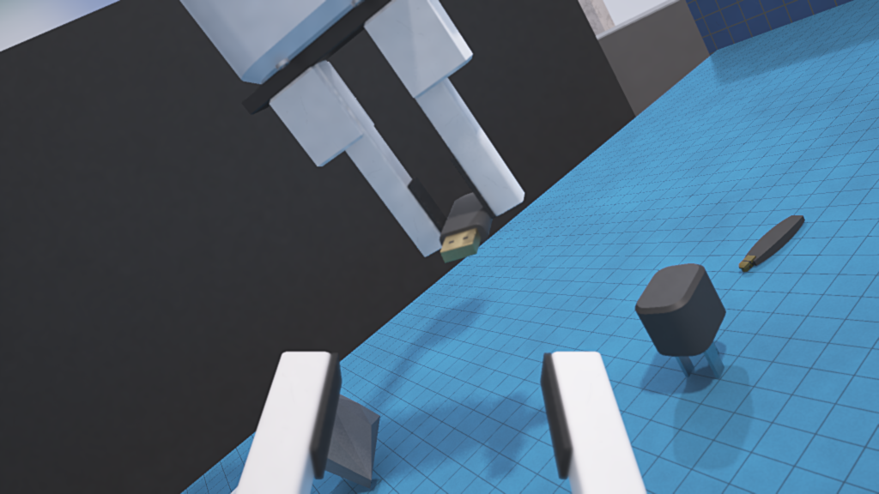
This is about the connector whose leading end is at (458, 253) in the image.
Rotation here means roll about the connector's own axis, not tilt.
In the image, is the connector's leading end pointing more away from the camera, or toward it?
toward
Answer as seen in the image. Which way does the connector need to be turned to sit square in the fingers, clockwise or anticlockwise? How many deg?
13 degrees anticlockwise
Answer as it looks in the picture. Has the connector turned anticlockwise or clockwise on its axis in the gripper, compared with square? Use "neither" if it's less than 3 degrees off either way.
clockwise
